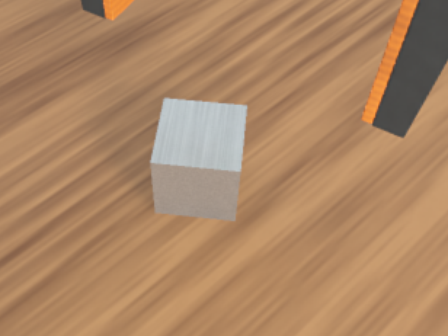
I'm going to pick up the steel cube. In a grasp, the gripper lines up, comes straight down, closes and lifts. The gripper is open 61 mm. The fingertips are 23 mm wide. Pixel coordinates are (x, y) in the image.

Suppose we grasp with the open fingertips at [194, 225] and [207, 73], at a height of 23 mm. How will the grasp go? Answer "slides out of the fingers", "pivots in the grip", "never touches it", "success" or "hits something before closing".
success
